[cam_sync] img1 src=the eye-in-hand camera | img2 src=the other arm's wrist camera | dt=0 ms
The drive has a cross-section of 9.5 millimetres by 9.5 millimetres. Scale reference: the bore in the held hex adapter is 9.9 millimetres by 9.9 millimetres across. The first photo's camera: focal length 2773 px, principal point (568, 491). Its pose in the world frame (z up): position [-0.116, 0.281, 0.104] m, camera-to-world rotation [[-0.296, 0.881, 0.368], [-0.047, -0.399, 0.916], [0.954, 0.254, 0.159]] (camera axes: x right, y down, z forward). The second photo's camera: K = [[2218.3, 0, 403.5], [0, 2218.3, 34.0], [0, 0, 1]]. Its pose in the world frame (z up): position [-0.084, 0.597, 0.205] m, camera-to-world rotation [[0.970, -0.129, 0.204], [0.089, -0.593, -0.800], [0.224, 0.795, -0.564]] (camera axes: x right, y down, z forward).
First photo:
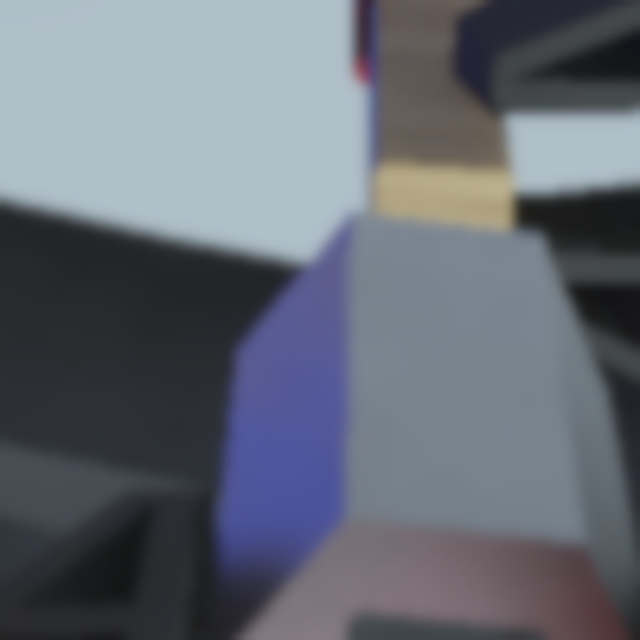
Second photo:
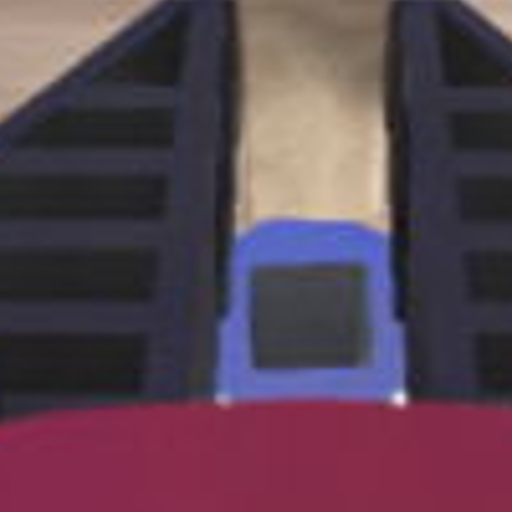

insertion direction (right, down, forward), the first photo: [-0.06, -0.45, 0.89]
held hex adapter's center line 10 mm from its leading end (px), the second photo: (310, 376)
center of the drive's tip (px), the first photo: (441, 231)
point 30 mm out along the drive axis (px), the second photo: (311, 370)
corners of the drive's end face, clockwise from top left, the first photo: (376, 162), (515, 171), (503, 299), (367, 290)
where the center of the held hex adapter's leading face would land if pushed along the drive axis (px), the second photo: (311, 144)
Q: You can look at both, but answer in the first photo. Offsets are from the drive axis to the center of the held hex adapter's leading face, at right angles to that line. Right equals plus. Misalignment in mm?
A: -2 mm
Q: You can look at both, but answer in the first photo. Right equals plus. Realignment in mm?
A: 2 mm
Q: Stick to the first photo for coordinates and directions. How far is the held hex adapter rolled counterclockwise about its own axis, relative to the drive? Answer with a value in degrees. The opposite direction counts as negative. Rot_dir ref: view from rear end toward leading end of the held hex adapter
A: -3
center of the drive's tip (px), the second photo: (312, 162)
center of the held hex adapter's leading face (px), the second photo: (310, 315)
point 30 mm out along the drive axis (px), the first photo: (452, 415)
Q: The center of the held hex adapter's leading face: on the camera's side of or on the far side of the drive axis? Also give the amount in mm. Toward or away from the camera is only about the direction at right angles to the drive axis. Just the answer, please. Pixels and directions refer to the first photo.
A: 0 mm
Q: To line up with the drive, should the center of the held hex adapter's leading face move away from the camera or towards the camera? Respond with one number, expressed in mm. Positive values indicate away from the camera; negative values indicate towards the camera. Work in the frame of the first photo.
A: 0
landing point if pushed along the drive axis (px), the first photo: (418, 228)
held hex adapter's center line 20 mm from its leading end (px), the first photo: (430, 519)
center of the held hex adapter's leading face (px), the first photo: (424, 370)
